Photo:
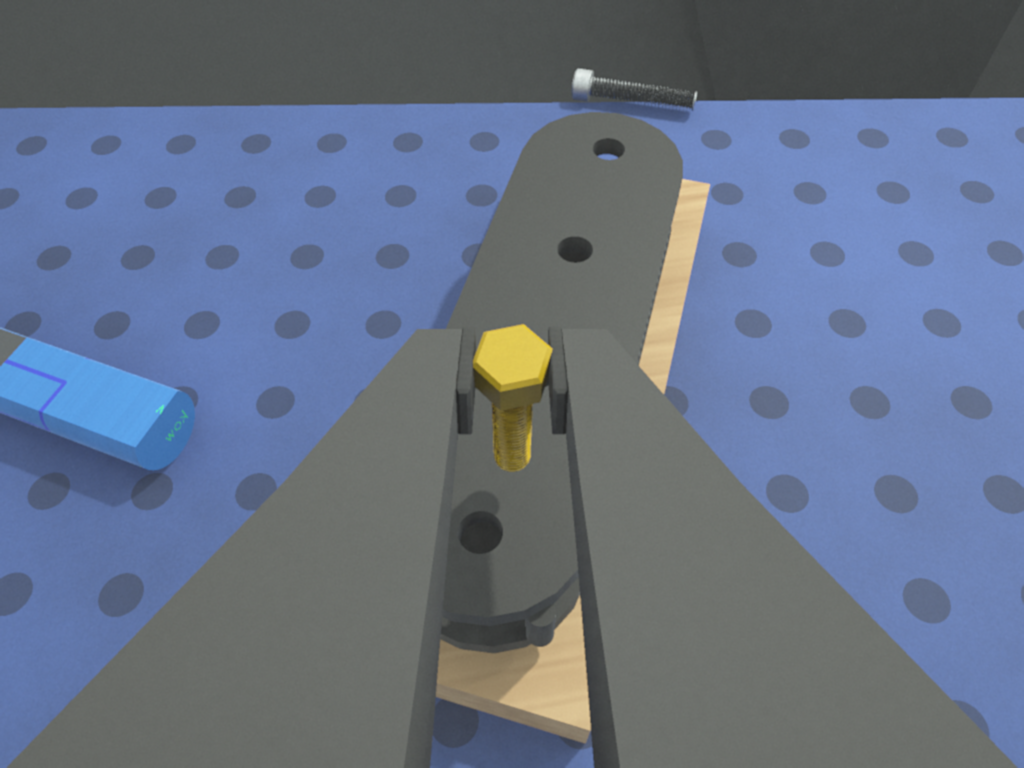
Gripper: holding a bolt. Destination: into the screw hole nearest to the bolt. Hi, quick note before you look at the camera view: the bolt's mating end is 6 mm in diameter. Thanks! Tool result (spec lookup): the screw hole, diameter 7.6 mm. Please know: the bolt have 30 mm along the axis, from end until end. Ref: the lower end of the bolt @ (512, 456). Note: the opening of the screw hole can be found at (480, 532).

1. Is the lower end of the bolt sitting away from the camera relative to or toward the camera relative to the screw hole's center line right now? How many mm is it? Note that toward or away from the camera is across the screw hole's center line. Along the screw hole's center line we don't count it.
8.9 mm away

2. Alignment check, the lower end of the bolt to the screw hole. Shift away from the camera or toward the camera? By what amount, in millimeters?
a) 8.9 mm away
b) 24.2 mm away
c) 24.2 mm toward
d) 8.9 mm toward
d
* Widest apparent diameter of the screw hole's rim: 46 px
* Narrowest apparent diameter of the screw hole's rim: 42 px
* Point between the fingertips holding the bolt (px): (512, 347)
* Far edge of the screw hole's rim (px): (478, 511)
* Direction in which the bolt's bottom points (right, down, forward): [0.00, 0.51, 0.86]
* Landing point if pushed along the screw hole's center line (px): (513, 480)

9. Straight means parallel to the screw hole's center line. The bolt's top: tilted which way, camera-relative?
Toward the camera.

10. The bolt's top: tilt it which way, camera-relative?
Away from the camera.
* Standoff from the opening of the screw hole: 8.9 mm
